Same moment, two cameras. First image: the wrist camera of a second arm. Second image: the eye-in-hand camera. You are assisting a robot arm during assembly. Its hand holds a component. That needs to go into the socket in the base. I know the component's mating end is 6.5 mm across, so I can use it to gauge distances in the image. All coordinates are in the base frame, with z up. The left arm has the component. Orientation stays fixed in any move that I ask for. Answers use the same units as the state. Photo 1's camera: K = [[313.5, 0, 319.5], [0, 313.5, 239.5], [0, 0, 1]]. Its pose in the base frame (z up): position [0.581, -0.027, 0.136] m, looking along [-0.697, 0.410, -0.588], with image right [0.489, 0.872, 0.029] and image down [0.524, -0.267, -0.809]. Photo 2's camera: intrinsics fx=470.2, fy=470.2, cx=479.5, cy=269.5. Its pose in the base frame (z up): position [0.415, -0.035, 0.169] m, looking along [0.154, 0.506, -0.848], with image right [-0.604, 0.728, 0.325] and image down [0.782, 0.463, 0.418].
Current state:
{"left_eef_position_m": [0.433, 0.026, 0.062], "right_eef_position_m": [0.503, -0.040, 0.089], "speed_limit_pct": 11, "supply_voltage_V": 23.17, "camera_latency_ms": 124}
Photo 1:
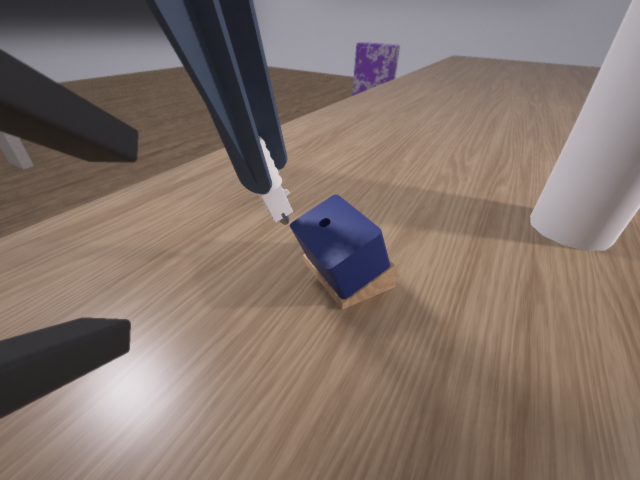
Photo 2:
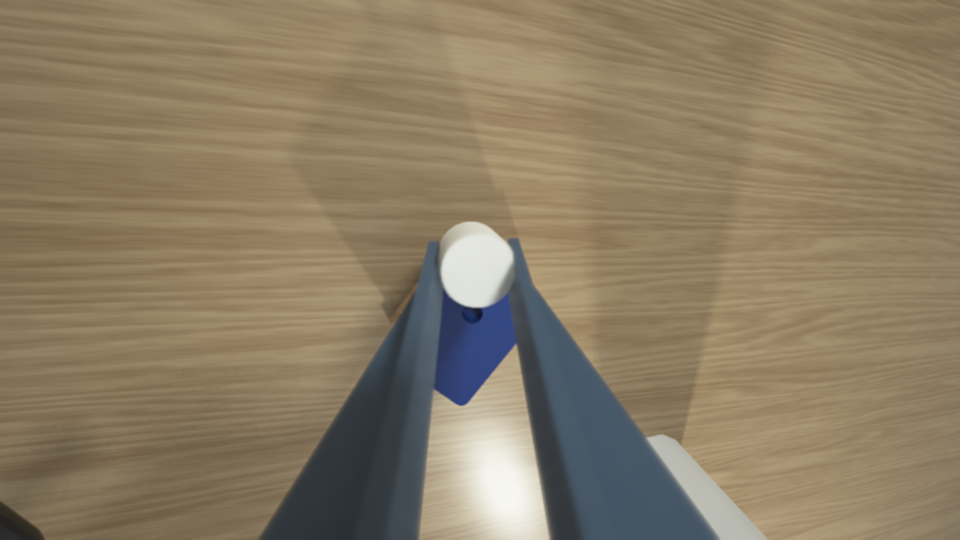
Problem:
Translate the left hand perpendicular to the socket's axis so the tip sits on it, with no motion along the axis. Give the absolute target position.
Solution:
[0.451, 0.042, 0.069]
